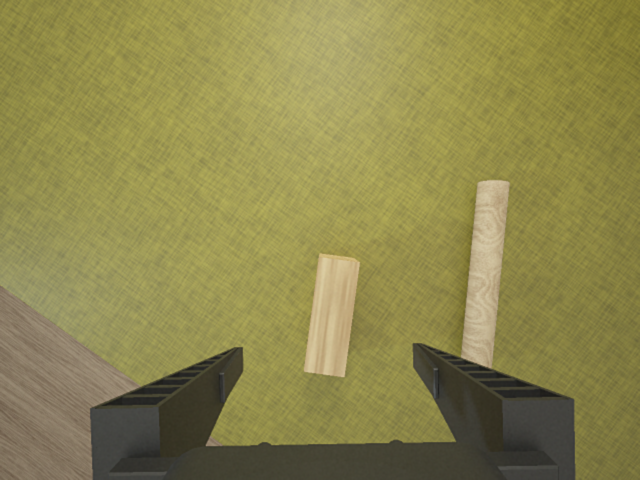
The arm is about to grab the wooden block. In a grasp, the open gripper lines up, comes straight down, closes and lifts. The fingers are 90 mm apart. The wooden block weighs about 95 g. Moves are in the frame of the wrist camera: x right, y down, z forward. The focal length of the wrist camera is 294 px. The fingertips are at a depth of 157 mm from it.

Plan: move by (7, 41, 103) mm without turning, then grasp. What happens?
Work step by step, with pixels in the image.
Open fingertips: (281, 358) and (383, 356)
Their height above the table: 32 mm
Way in: clear.
The fingers overlap it by 17 mm from their tips.
Width at the pads: 34 mm
Once gripped, the pads press on it head-on.
Weight: about 95 g
Center of mass: (330, 309), 42 mm horizontally from the middle of where it's gripped
The pads can hold that.
Answer: It's held firmly, and lifts cleanly.

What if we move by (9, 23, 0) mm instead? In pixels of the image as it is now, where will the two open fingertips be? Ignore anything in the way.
(260, 402) and (429, 399)

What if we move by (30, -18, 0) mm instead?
(299, 324) and (469, 320)

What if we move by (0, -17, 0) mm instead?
(243, 327) and (412, 323)

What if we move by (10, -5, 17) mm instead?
(267, 338) and (419, 335)

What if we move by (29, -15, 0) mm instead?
(298, 330) and (467, 326)

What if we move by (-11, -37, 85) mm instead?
(257, 272) and (366, 269)

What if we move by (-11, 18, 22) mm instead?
(234, 372) and (382, 369)

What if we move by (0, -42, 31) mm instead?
(256, 273) and (397, 269)
